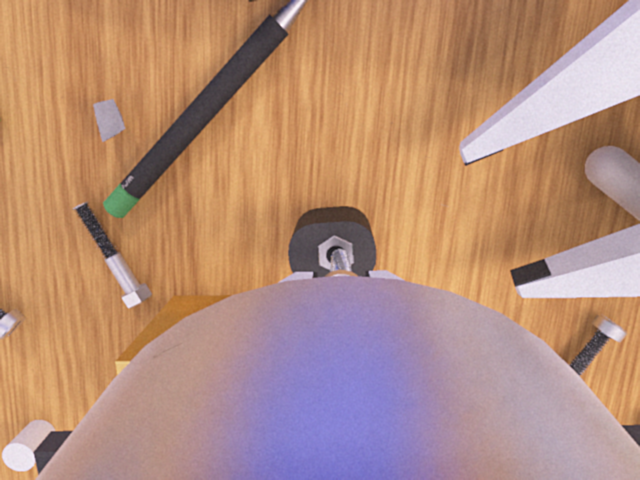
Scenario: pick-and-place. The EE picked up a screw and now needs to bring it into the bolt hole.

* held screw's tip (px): [340, 258]
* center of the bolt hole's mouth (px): [335, 255]
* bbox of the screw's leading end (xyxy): [331, 249, 349, 267]
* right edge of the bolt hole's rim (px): [345, 255]
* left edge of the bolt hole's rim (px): [325, 255]
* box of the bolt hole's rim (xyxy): [325, 245, 345, 264]
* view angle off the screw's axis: 14 degrees
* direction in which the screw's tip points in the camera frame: [0.01, -0.22, 0.98]
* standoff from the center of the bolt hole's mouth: 2.9 mm
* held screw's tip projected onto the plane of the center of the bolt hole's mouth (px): [340, 256]
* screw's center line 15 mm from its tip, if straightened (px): [340, 269]
